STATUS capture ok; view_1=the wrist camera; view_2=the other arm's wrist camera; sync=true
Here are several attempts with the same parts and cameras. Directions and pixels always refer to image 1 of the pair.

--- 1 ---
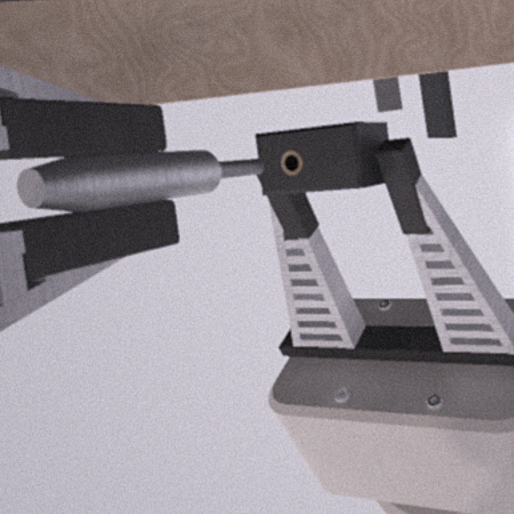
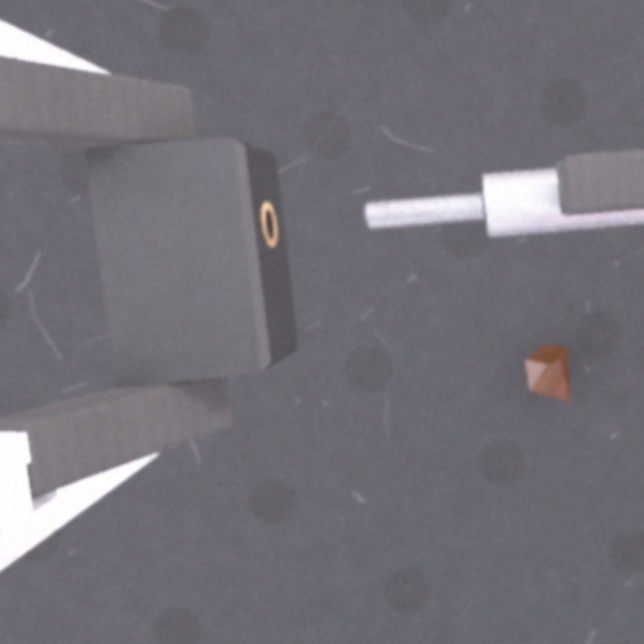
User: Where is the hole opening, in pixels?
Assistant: (291, 163)
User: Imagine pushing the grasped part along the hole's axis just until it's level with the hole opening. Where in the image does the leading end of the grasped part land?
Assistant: (291, 163)

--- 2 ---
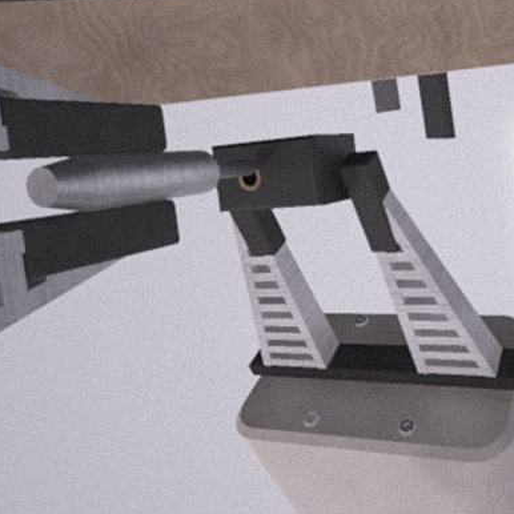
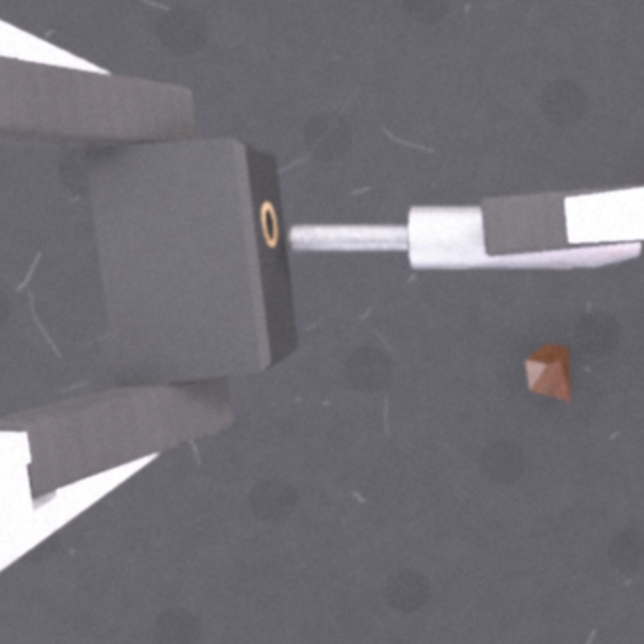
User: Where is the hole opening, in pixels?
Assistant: (249, 177)
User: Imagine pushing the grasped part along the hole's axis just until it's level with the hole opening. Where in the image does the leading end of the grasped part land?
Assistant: (255, 166)
